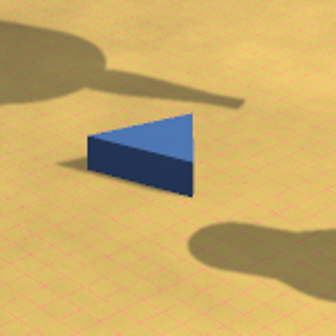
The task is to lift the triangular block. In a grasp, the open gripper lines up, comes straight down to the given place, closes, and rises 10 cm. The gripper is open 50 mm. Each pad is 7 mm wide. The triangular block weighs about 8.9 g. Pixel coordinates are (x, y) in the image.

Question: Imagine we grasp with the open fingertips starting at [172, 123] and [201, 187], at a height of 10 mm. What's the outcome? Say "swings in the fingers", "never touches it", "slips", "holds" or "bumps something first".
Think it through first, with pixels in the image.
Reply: Way in: clear.
The fingers overlap it by 4 mm from their tips.
Width at the pads: 36 mm
Once gripped, the pads press on it about 5° from head-on.
Weight: about 8.9 g
Center of mass: [157, 153], 9 mm horizontally from the middle of where it's gripped
The pads can hold that.
Answer: holds
